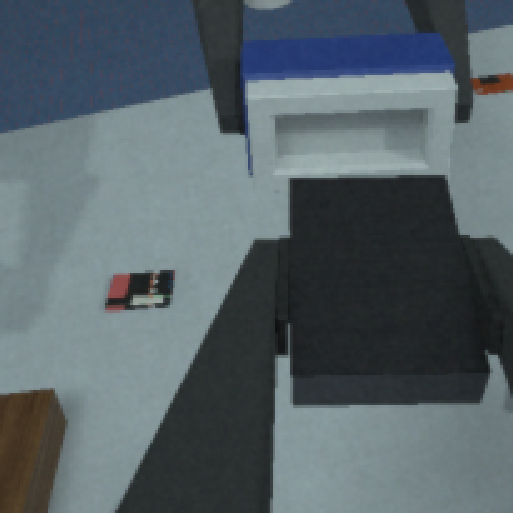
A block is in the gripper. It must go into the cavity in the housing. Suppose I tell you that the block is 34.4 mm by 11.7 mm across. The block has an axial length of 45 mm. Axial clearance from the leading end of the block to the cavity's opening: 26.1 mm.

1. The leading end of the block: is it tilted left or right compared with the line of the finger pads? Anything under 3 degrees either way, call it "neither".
neither
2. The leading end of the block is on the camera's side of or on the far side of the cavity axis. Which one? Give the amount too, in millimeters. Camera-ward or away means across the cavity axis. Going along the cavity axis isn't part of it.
Camera's side, 4.4 mm
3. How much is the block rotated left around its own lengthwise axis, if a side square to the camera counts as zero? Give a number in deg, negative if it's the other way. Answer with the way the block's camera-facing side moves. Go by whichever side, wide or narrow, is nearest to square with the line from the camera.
-7
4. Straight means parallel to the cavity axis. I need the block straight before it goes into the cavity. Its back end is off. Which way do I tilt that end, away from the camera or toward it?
Toward the camera.
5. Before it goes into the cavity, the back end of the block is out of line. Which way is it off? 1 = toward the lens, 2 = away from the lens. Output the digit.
2
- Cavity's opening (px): x=351, y=142
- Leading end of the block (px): x=366, y=193
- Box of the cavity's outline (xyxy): [274, 111, 429, 171]
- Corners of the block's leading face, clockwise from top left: x=289, y=177, x=445, y=174, x=439, y=208, x=290, y=211
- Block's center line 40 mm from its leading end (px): x=386, y=365
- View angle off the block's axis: 51 degrees
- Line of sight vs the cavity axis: 36 degrees
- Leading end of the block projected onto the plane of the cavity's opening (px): x=353, y=127
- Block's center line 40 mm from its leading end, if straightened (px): x=395, y=340
